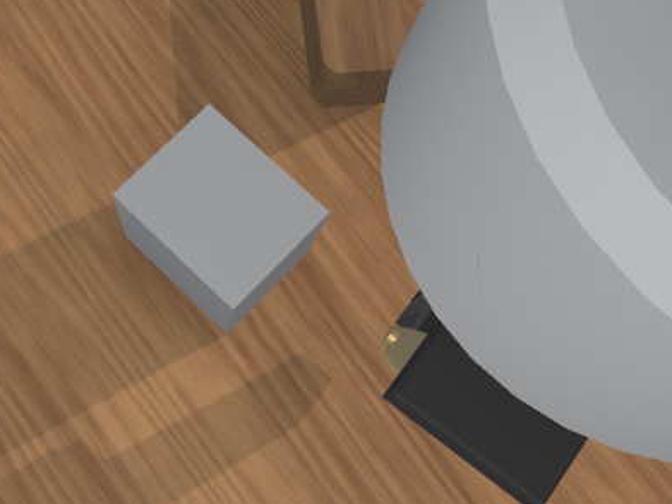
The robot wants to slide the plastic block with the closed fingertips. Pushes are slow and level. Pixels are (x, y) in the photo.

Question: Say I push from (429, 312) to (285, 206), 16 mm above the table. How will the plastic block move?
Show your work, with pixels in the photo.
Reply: In the photo, it goes mostly left.
The center of mass is at (218, 225).
The push's line passes above the center of mass.
Pushing left, above the center of mass, turns it counterclockwise.
Answer: It slides, and turns counterclockwise by about 15° (seen from above).
